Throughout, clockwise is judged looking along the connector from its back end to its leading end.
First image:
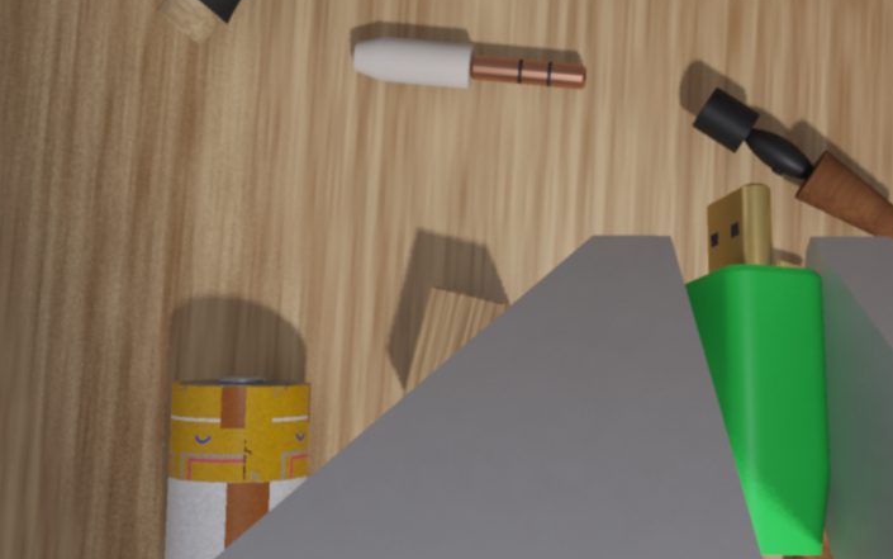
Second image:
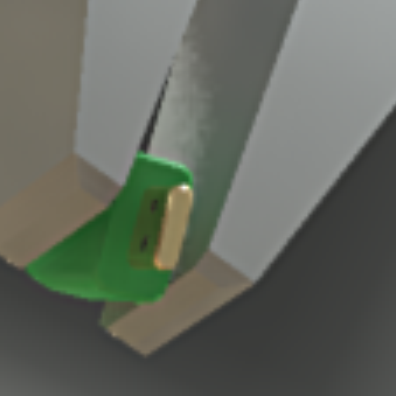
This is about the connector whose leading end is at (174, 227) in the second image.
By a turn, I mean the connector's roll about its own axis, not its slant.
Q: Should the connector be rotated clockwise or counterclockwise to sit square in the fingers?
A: counterclockwise
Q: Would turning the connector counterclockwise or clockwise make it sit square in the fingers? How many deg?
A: counterclockwise, 19.3°
